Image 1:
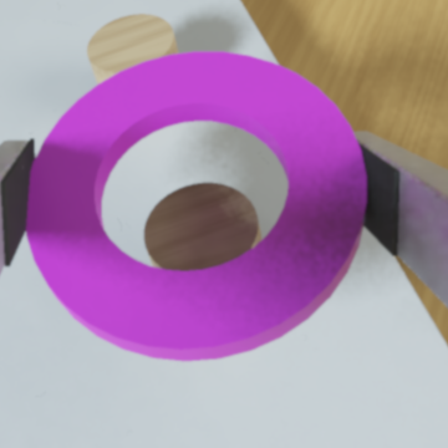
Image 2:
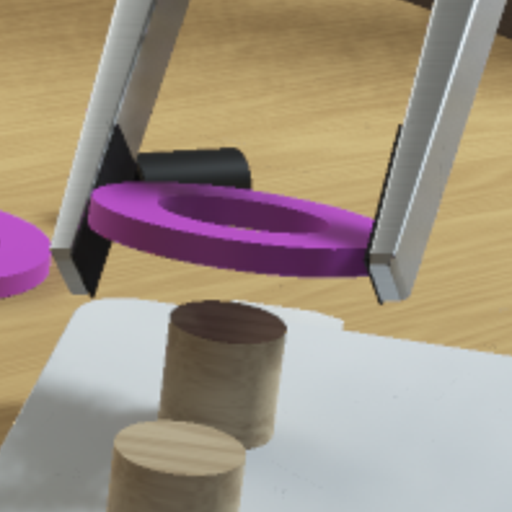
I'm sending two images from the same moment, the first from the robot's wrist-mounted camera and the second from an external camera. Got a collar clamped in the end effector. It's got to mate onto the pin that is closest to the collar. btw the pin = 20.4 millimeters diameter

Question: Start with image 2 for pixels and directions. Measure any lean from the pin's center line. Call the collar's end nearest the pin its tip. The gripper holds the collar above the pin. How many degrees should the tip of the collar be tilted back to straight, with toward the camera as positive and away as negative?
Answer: -9°
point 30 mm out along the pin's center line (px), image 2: [248, 156]
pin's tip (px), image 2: [228, 321]
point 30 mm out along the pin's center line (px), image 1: [166, 106]
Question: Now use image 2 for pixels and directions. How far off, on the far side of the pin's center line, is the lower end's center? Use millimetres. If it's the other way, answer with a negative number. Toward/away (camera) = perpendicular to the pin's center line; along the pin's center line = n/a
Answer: 4.2
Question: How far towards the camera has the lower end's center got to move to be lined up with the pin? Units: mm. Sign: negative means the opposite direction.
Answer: 4.2
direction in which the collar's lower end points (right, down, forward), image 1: [0.18, 0.59, 0.79]
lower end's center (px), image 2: [240, 242]
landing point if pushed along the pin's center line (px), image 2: [231, 313]
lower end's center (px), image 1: [193, 197]
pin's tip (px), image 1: [200, 227]
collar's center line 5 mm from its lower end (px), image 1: [189, 181]
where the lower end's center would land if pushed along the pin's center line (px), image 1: [207, 245]
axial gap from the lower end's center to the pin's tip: 13.1 mm
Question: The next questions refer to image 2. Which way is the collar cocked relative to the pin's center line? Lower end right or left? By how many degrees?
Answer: 1° left
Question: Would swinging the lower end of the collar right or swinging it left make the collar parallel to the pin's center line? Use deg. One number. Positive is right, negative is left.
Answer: 1
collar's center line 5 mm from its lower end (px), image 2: [244, 214]
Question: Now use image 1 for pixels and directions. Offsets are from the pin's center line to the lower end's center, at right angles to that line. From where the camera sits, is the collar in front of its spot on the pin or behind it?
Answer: in front
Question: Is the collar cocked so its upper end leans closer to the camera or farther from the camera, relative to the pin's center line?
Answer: closer
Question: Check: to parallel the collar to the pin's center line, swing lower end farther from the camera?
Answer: no
